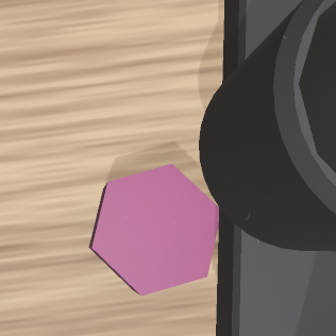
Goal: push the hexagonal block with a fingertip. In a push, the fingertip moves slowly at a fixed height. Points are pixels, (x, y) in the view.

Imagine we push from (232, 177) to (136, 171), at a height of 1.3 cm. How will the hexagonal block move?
It slides, and turns counterclockwise by about 30° (seen from above).
